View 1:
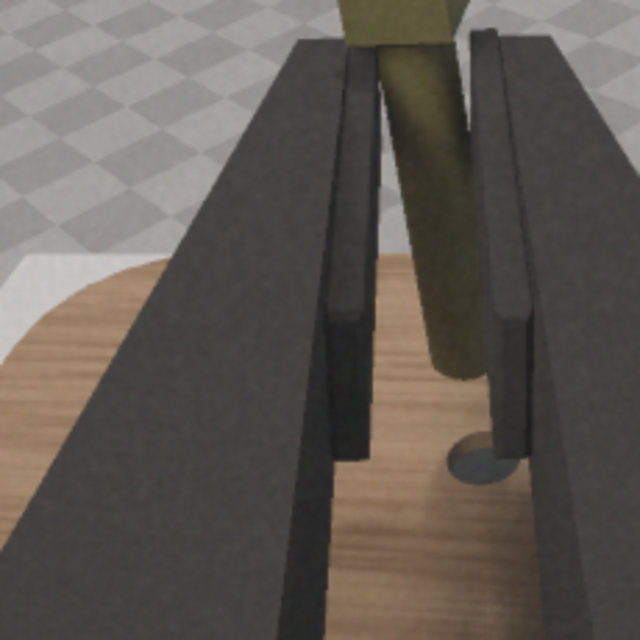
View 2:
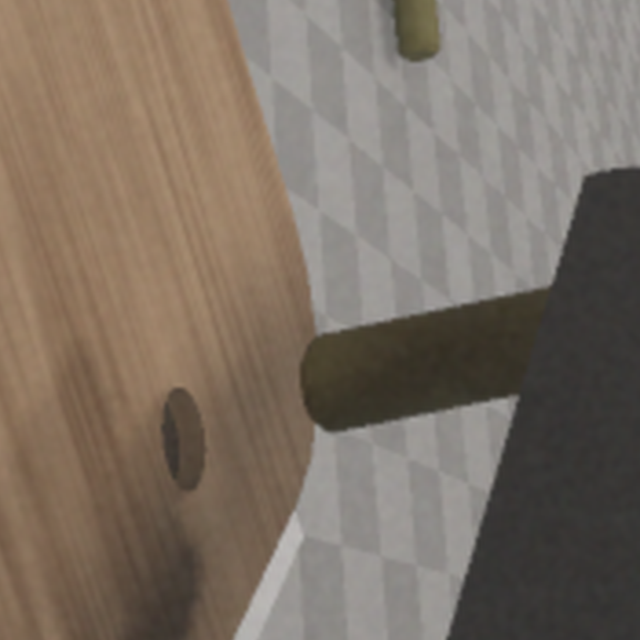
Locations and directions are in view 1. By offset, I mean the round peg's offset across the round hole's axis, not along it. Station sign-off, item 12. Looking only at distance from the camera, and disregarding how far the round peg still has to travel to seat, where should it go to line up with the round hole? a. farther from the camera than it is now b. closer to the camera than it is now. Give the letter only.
b
